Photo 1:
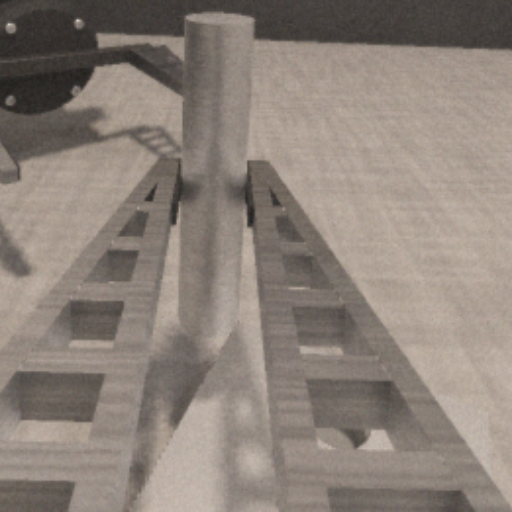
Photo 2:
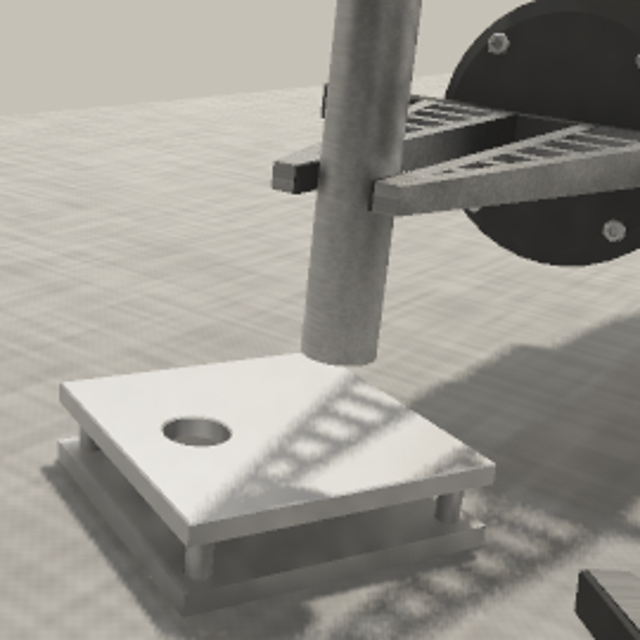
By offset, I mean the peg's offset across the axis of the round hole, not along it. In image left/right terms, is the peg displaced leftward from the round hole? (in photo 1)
Yes
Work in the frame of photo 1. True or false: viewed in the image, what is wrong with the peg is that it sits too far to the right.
False
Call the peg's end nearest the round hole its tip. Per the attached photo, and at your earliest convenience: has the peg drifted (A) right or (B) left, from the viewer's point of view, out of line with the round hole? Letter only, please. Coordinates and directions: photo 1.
B
